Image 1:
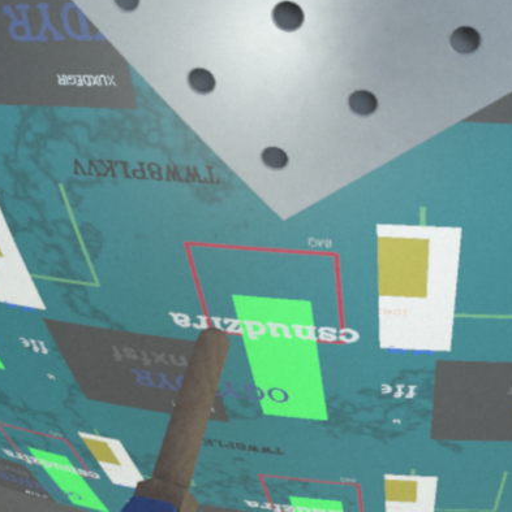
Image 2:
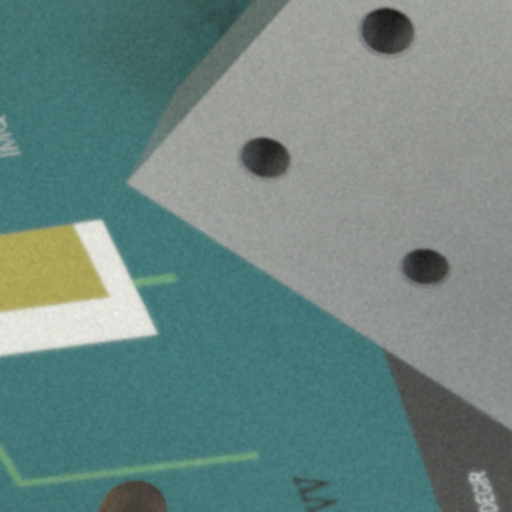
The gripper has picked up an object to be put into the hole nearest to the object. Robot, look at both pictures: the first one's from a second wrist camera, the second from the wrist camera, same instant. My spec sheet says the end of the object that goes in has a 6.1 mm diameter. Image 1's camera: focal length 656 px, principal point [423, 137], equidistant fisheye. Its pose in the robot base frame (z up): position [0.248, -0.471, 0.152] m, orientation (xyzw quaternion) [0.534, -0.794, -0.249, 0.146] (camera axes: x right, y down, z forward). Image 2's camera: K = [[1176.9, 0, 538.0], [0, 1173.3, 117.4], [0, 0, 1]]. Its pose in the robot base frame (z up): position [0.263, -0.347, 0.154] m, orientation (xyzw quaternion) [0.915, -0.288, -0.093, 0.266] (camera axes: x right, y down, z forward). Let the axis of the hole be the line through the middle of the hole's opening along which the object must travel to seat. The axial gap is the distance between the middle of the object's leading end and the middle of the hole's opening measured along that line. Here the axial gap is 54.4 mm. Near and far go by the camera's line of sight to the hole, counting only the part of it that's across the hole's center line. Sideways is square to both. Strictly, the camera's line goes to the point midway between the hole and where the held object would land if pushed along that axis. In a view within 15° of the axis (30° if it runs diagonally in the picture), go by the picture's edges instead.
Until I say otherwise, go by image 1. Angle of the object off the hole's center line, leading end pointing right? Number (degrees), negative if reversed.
0

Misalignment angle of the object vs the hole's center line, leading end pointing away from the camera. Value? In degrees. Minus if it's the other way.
0
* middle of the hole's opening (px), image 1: [274, 158]
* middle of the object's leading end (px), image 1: [217, 331]
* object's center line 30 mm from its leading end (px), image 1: [173, 472]
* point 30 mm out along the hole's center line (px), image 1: [244, 241]
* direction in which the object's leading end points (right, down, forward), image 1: [0.03, -0.55, 0.83]
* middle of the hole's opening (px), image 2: [265, 159]
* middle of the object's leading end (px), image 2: [142, 488]
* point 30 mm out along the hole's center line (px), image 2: [208, 311]
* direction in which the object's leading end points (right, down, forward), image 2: [0.02, -0.54, 0.84]
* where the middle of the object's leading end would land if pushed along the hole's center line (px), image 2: [264, 163]
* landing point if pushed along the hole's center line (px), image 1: [276, 159]
